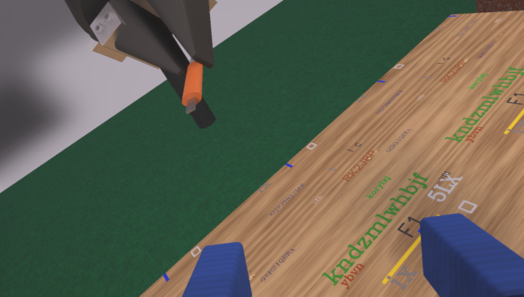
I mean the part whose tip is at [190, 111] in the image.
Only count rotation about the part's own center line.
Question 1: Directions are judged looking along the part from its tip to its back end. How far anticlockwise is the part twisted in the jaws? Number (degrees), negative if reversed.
-19.5

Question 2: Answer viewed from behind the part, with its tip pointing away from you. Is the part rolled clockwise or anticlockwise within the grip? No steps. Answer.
anticlockwise
